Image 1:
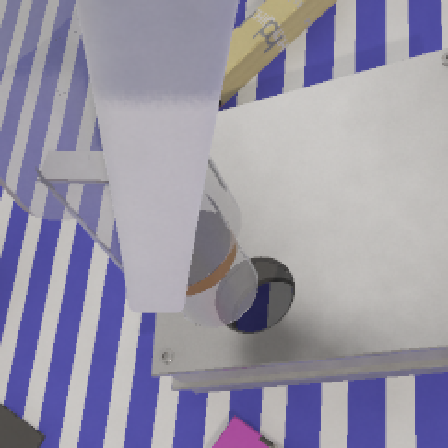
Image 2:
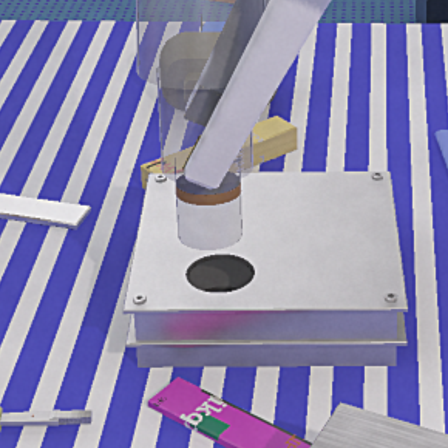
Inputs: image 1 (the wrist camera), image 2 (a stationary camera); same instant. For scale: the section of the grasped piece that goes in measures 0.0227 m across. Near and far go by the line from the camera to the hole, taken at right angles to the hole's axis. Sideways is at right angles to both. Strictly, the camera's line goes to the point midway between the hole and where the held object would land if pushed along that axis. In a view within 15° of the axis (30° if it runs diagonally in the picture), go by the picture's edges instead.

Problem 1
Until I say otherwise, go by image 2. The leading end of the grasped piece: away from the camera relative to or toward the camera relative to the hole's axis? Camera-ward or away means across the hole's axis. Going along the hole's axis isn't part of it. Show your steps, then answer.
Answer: Image 2: tip at [210, 236], hole at [220, 273]
Image 1: tip at [219, 292], hole at [254, 294]
Let g be the gap along the axis, d the offset away from image 2's camera, and s the offset to the right in image 2
s ≈ -2.9 mm
In image 2 it looks 12.8 mm out along the axis: 0.83 g + 0.56 d = 12.8
In image 1 it looks -6.8 mm across the axis (right is positive): 0.51 d + 0.86 s = -6.8
Solving: g = 21.1 mm, d = -8.4 mm
=> toward
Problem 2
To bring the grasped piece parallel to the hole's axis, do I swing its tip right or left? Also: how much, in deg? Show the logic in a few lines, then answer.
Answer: Tip at [210, 236]
50 mm back along its center line: [204, 102]
If it were straight, that would be at [204, 109]
The difference has a component of 1.0 px right
At about 2.97 px/mm, that's 1.0 / 2.97 = 0.3 mm
Its top leans asin(0.3 / 50) = 0° that way
=> 0°
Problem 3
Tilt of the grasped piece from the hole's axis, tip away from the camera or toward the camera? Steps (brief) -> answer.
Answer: Tip at [210, 236]
50 mm back along its center line: [204, 102]
If it were straight, that would be at [204, 109]
The difference has a component of 8.0 px away from the camera
At about 1.34 px/mm, that's 8.0 / 1.34 = 6.0 mm
Its top leans asin(6.0 / 50) = 7° that way, so its tip points toward the camera
=> toward
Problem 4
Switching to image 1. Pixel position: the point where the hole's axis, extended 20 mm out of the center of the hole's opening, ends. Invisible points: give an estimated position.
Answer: [229, 264]
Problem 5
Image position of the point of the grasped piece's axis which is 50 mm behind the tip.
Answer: [131, 170]
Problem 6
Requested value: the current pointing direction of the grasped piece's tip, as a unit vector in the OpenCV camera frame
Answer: [0.43, 0.47, 0.77]
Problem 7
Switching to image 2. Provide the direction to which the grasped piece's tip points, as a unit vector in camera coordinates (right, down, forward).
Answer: [0.03, 0.95, 0.32]
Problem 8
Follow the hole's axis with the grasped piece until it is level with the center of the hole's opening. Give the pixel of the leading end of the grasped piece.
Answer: [212, 286]
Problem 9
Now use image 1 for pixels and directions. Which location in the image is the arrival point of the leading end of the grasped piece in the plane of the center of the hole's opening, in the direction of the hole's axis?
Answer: [246, 321]
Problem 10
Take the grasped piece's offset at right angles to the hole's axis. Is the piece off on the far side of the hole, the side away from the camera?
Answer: No
